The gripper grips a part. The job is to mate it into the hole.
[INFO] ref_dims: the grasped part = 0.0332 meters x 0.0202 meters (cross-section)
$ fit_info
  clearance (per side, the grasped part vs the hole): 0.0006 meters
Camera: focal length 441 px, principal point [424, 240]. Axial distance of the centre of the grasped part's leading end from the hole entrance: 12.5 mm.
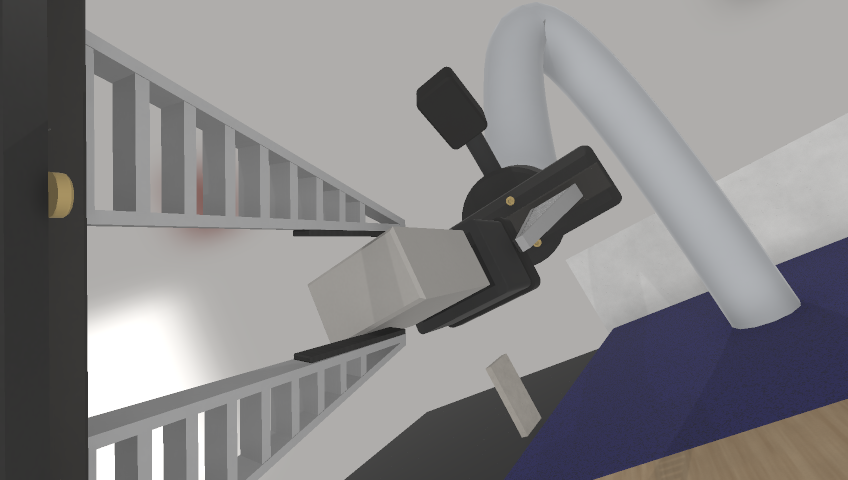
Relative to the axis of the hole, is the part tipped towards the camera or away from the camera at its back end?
Towards
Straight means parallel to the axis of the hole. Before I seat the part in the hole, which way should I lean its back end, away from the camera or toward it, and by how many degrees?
Away from the camera, by 3.2 degrees.
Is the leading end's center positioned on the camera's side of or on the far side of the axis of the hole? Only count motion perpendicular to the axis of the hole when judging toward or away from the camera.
Camera's side
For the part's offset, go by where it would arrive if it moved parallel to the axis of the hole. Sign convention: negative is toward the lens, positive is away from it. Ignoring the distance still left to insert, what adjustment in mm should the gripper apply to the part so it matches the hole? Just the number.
4.5
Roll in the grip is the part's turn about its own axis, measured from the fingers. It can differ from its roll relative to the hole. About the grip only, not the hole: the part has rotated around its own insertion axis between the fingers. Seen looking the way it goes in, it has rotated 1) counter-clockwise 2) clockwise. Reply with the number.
1
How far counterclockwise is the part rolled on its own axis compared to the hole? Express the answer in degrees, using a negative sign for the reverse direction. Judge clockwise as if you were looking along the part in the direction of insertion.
0.7
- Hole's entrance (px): [445, 278]
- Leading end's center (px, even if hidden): [438, 279]
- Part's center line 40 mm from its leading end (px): [369, 290]
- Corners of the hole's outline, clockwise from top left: [402, 273], [469, 231], [495, 285], [423, 322]
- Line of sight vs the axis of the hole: 30.4 degrees
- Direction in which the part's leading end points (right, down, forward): [0.50, 0.00, 0.87]
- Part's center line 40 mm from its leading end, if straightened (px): [362, 290]
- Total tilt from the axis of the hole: 3.2 degrees
